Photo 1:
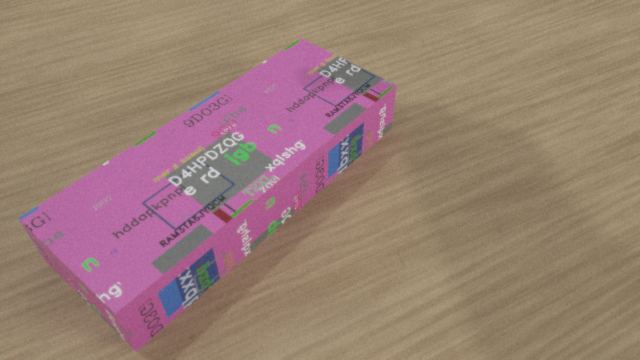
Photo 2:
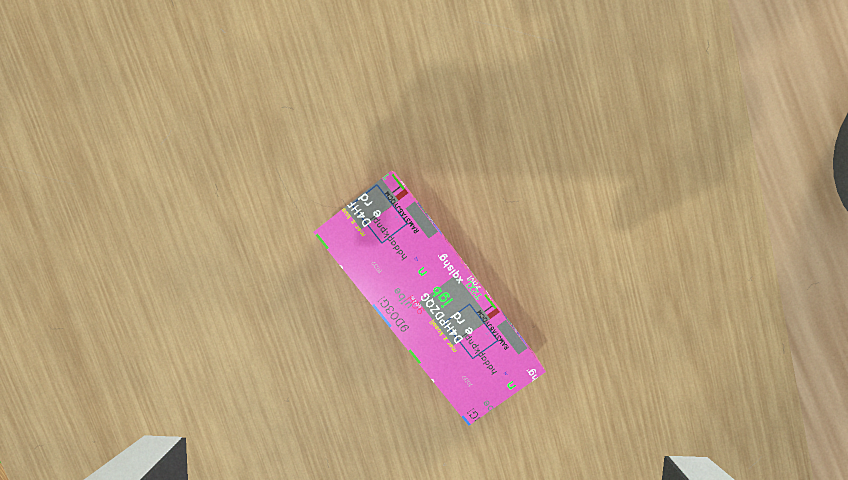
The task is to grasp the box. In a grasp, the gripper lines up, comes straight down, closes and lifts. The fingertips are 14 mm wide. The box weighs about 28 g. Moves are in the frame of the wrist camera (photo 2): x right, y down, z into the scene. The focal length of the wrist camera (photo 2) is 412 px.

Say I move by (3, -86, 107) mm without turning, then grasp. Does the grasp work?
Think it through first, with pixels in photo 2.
Open fingertips: (323, 162) and (538, 169)
Their height above the table: 8 mm
Way in: clear.
The fingers overlap it by 12 mm from their tips.
They only catch its edge, so the first finger pushes it aside.
Answer: No.

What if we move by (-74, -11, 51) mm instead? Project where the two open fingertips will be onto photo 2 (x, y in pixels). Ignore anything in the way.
(55, 351) and (353, 362)

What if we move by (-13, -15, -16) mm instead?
(66, 432) and (640, 455)

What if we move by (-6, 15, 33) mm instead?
(232, 456) and (576, 470)

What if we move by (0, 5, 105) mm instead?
(315, 354) and (531, 362)

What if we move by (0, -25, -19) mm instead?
(124, 383) and (724, 405)
